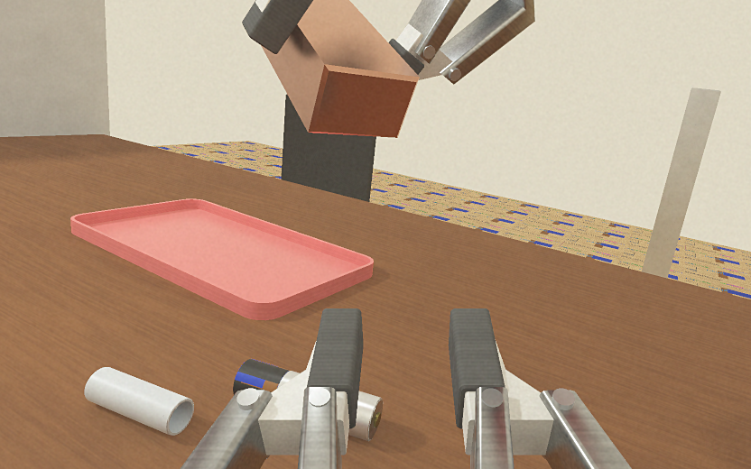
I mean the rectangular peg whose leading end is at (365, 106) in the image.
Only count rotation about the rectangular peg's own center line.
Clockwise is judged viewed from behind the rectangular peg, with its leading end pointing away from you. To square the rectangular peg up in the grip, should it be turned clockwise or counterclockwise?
Counterclockwise
